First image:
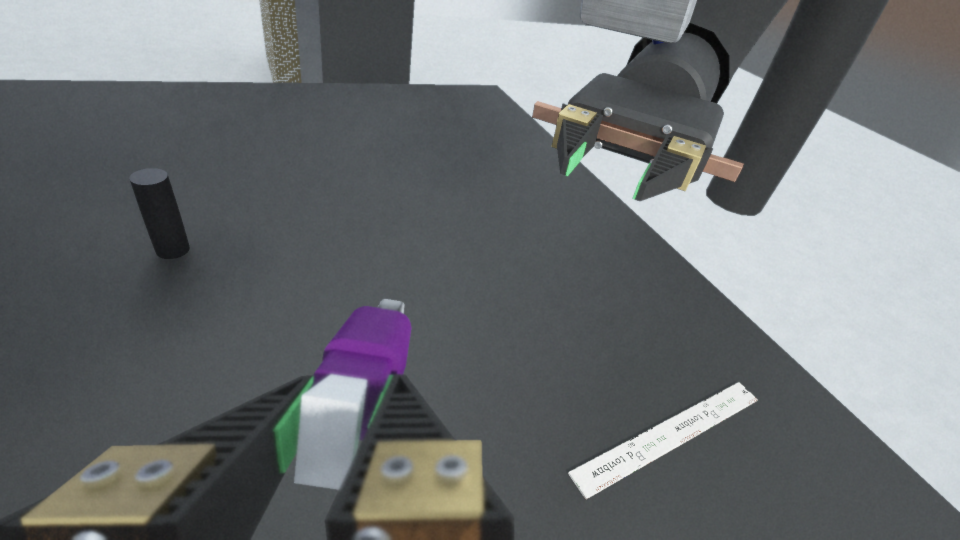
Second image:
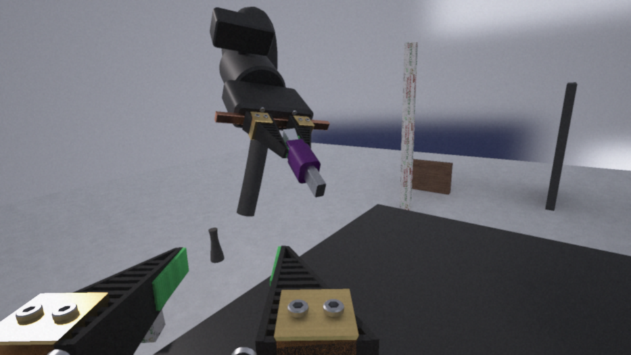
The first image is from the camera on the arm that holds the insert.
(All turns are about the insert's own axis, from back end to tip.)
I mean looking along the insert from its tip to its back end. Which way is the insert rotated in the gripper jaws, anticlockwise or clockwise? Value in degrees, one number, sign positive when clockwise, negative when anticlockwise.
-11

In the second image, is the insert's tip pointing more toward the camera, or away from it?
toward

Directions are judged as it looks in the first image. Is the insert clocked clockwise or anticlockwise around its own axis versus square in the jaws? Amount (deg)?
11° clockwise
